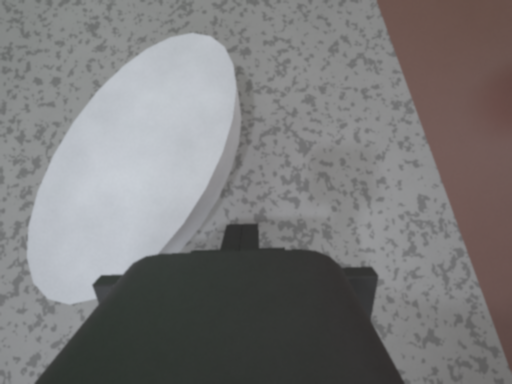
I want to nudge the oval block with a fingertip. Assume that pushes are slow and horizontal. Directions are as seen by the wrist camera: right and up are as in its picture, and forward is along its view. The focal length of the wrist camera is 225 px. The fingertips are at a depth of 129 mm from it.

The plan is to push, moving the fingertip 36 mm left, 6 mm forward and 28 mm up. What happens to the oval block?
It slides along with almost no turn.
